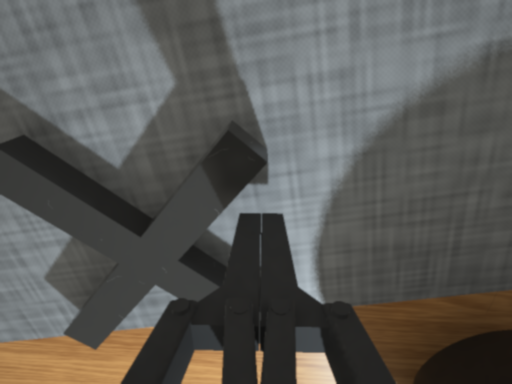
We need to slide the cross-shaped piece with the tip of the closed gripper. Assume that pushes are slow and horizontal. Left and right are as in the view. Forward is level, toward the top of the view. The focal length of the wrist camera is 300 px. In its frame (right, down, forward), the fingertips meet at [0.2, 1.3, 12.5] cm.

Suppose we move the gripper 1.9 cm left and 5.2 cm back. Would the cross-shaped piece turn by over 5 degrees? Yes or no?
Yes
